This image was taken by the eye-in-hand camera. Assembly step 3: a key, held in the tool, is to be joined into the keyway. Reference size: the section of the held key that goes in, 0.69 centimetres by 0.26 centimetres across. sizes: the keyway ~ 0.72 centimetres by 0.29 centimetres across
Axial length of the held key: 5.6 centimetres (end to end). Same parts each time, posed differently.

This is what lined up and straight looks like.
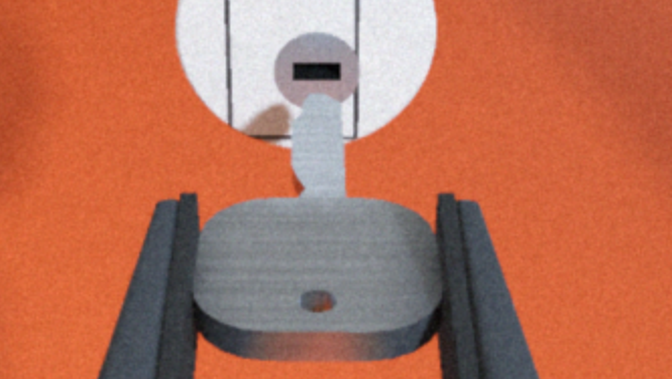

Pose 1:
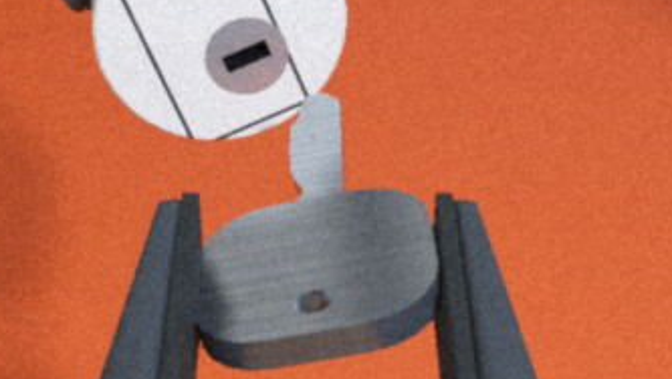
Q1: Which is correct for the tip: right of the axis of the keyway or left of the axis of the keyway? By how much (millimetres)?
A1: 7 mm right
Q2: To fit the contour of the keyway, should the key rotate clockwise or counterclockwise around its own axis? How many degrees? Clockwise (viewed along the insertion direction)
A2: 9 degrees counterclockwise
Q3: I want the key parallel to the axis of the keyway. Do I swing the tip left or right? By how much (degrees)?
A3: 9 degrees left
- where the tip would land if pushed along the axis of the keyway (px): [297, 55]
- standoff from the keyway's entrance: 17 mm

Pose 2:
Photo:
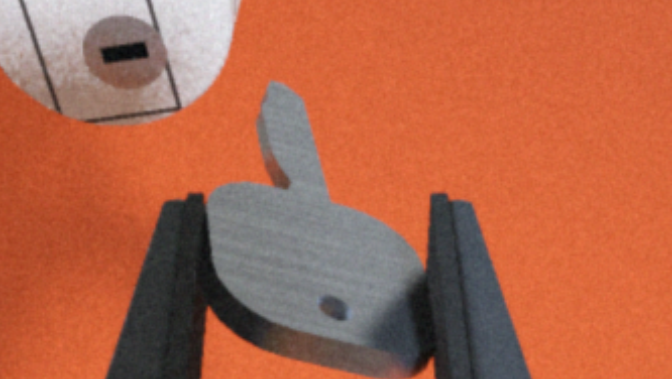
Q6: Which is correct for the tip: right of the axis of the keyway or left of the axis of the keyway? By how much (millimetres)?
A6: 22 mm right
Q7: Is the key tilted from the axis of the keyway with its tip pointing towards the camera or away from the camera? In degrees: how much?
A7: 6 degrees away
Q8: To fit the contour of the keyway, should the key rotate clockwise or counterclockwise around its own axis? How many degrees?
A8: 33 degrees counterclockwise
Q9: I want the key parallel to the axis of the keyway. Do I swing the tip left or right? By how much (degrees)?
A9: 10 degrees right
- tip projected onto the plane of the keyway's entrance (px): [281, 46]
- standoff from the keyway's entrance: 12 mm

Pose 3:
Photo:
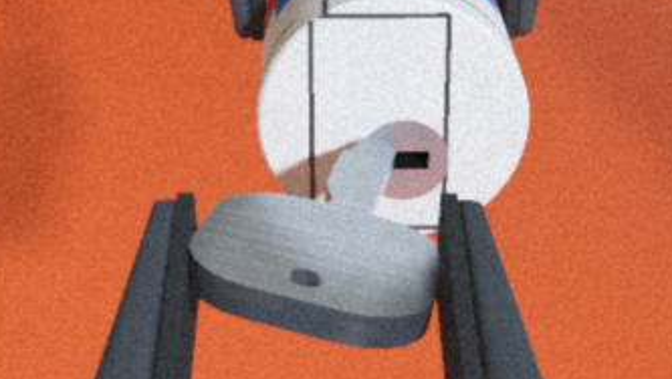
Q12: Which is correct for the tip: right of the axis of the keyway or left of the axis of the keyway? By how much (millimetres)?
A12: 4 mm left
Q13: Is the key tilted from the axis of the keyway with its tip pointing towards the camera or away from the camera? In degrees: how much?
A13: 11 degrees away
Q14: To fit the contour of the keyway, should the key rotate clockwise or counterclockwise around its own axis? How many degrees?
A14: 10 degrees counterclockwise
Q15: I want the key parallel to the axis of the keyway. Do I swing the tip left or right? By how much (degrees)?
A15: 10 degrees left
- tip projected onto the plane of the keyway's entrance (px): [373, 144]
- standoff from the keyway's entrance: 1 mm

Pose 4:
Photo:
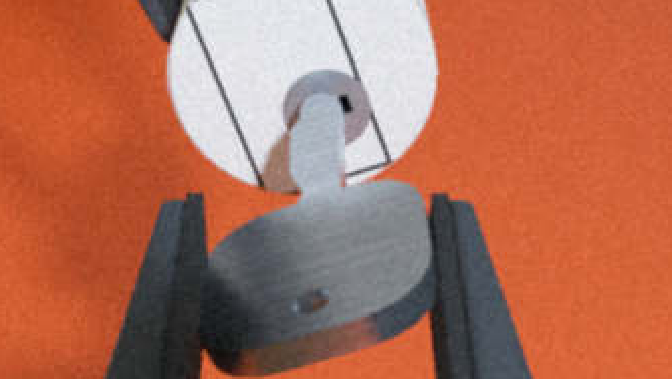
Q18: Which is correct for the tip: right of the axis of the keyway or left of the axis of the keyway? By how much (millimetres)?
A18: 1 mm left
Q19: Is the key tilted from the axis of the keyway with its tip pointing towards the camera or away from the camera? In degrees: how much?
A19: 1 degree towards
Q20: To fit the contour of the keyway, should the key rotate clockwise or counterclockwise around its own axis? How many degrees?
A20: 0 degrees
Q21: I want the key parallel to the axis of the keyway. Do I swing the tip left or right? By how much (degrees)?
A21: 0 degrees
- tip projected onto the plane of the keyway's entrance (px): [316, 94]
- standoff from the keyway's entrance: 3 mm

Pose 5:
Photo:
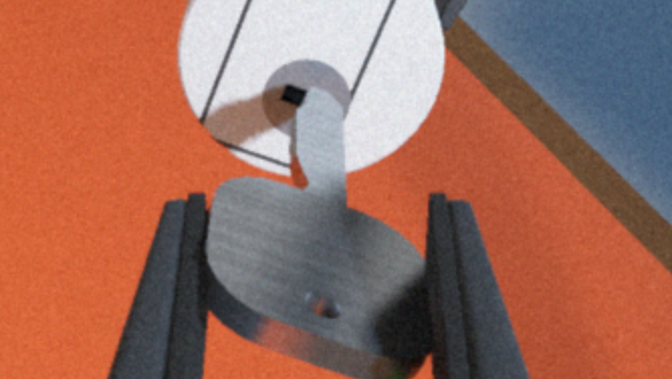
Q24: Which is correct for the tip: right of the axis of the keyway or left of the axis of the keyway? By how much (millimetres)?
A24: 1 mm right
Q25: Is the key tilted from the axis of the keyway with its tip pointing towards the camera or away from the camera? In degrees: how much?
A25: 2 degrees towards
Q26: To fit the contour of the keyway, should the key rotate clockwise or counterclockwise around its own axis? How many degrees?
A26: 1 degree counterclockwise
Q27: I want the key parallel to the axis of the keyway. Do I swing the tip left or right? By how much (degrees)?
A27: 1 degree left
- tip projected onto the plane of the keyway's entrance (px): [315, 81]
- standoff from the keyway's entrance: 5 mm

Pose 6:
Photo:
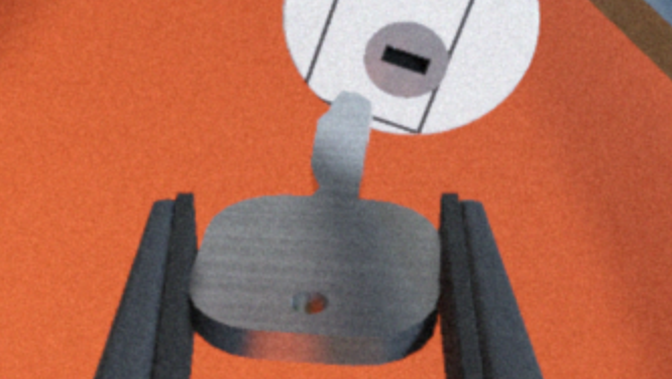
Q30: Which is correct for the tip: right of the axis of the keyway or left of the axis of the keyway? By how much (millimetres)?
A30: 7 mm left
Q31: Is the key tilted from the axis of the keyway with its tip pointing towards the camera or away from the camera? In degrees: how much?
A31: 0 degrees
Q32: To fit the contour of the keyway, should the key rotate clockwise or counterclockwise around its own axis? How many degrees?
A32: 18 degrees clockwise
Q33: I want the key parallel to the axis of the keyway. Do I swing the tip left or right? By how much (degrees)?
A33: 0 degrees
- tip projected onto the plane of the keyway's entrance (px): [357, 52]
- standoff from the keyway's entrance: 16 mm

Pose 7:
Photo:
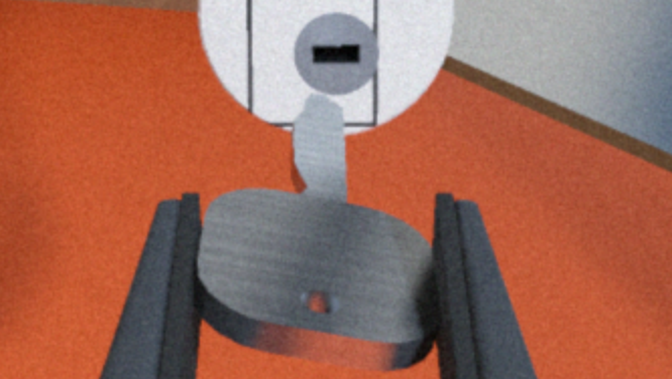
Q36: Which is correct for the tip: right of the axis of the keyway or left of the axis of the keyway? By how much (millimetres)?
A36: 3 mm left
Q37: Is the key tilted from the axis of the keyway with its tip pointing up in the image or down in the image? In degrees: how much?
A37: 10 degrees up
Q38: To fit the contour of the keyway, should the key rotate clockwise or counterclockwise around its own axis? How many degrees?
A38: 12 degrees counterclockwise
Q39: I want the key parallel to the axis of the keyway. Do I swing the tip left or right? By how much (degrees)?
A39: 0 degrees
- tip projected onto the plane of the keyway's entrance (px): [316, 77]
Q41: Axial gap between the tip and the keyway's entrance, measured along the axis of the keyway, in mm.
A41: Can't tell exactly from nearly end-on: probably 8 to 29 mm. A look from the side would help.
